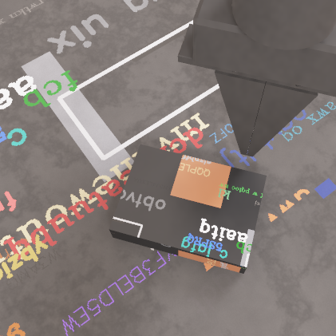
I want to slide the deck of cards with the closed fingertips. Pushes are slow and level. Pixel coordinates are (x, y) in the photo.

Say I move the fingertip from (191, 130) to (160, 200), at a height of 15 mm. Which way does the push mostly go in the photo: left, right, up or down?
down

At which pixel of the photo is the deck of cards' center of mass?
(189, 206)

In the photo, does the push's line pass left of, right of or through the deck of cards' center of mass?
Left of it

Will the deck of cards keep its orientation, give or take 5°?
No
